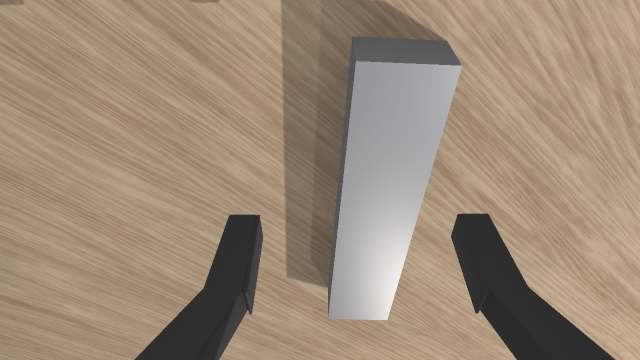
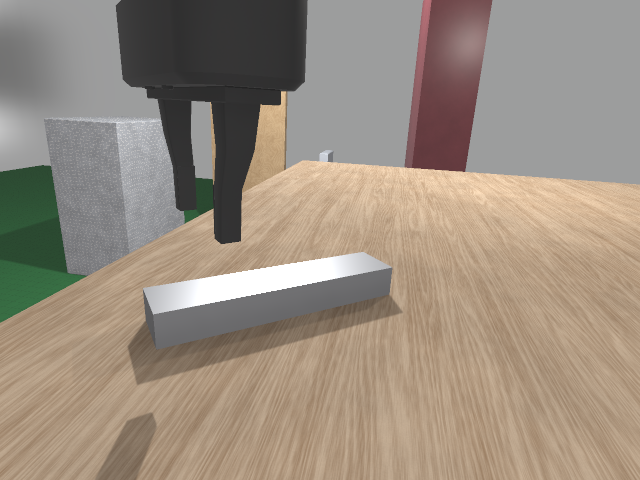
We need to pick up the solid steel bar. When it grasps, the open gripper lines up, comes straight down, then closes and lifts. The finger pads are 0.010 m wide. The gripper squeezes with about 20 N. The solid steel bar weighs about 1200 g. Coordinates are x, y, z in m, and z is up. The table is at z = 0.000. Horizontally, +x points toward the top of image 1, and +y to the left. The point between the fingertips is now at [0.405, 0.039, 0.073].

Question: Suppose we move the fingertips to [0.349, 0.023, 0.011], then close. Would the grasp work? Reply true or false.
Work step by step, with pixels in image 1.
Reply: Open fingertips: [315, 211] and [430, 210]
Their height above the table: 0.011 m
Way in: clear.
The fingers overlap it by 0.012 m from their tips.
Width at the pads: 0.037 m
Once gripped, the pads press on it head-on.
Weight: about 1200 g
Center of mass: [373, 211], 0.000 m horizontally from the middle of where it's gripped
The pads can hold that.
Answer: true
